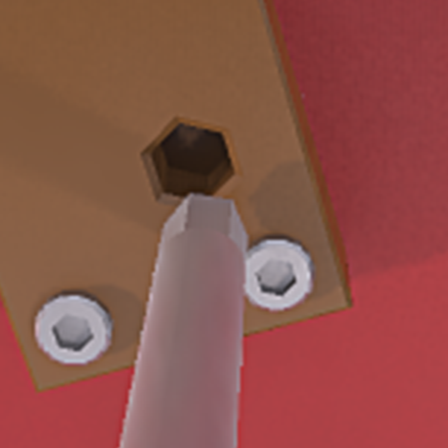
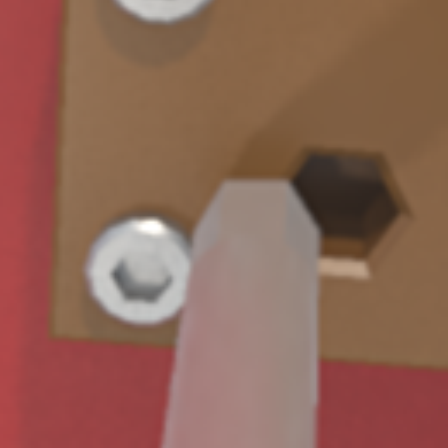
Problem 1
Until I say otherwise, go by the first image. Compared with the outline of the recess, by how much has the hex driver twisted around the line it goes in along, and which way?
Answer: Anticlockwise, 5°.
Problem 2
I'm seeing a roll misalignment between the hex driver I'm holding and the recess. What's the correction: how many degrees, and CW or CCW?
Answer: 5° CW
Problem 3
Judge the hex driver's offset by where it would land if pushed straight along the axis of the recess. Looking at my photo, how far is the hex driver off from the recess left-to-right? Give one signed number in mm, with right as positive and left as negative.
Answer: +1.8 mm
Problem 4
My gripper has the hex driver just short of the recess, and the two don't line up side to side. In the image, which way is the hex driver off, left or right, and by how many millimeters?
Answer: Right, 1.8 mm
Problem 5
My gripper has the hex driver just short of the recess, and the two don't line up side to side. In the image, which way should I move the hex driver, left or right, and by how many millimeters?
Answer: Left, 1.8 mm
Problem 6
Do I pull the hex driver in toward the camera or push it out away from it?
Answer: Pull it in toward the camera, 4.2 mm.
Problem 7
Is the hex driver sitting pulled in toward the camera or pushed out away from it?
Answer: Pushed out away from the camera, 4.2 mm.
